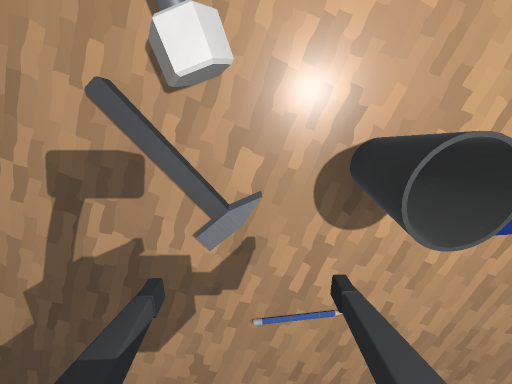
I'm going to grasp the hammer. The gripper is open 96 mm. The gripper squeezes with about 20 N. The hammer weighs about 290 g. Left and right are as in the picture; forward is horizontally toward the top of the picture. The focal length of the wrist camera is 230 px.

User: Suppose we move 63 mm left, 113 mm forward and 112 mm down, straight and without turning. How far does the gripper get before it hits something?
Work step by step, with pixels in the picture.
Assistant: Path of the gripper's tip: (248, 286) to (174, 92)
Height above the table: 138 mm to 26 mm
Nothing is in the way.
Answer: All the way

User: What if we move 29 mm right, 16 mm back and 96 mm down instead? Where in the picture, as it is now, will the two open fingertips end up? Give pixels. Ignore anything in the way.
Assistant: (229, 232) and (324, 231)

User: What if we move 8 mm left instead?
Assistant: (150, 288) and (317, 284)
